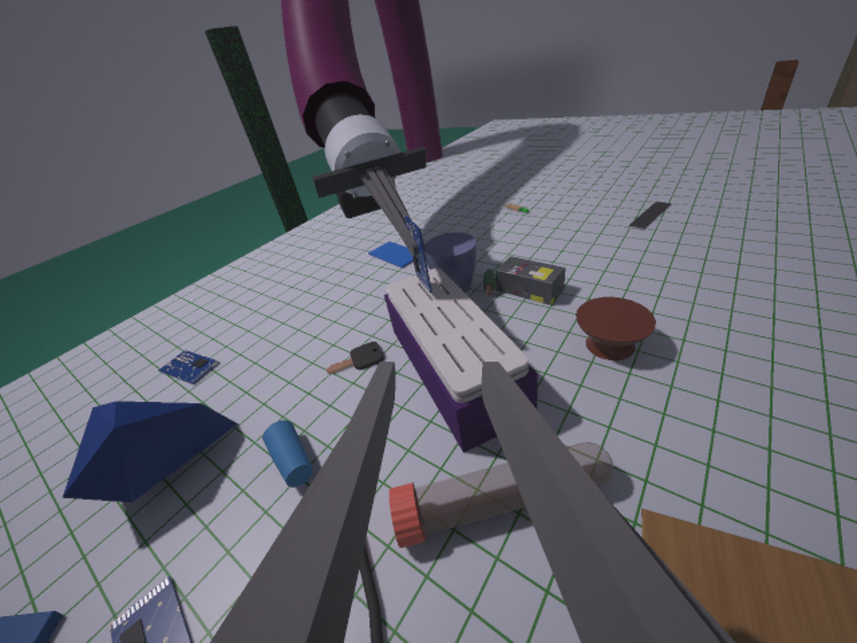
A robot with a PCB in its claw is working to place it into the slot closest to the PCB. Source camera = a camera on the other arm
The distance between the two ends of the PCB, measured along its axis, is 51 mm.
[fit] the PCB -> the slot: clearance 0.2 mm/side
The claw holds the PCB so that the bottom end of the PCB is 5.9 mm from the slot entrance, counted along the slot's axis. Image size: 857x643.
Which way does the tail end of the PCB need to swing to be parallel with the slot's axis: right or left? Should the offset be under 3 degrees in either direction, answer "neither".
neither

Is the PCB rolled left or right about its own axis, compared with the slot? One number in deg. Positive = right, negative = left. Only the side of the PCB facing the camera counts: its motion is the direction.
0
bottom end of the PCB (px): (424, 284)
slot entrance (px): (425, 291)
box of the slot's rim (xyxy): [417, 282, 433, 300]
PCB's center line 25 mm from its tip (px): (418, 255)
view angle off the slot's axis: 57 degrees
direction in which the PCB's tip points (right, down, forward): [0.16, 0.80, 0.58]
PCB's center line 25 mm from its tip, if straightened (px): (418, 255)
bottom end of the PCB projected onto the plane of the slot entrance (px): (425, 291)
